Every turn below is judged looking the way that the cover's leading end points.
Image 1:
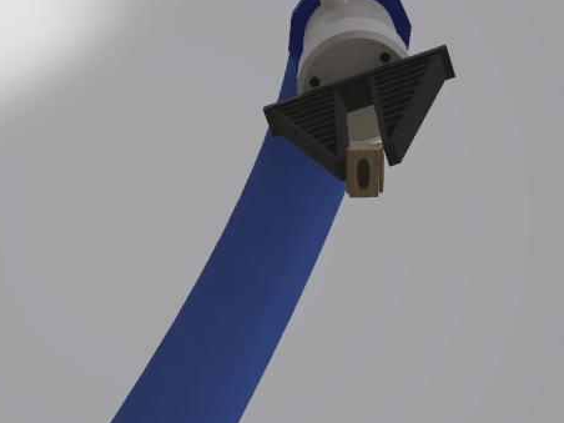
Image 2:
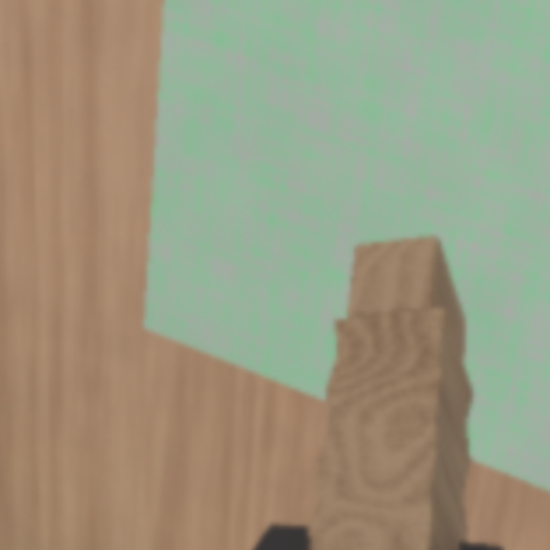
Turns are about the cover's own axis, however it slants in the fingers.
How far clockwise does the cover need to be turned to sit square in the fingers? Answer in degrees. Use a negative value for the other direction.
17

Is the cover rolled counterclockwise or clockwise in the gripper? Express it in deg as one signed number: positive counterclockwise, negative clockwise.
17
